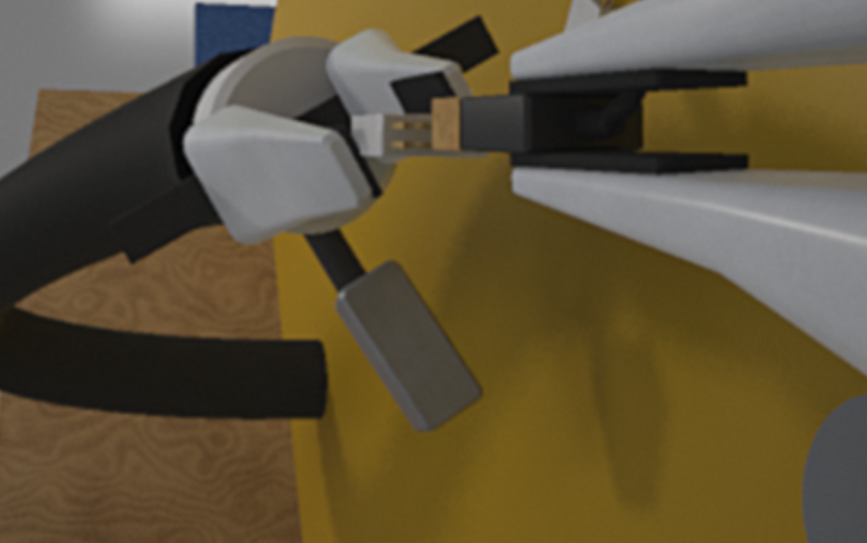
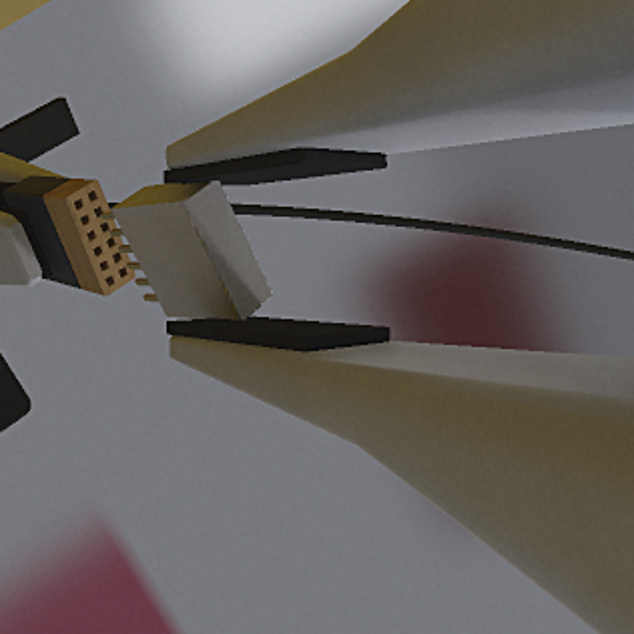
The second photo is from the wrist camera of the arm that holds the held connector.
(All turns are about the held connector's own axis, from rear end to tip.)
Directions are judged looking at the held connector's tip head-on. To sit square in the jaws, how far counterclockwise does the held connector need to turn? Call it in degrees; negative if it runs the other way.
30.4
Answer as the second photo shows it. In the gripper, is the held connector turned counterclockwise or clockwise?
counterclockwise
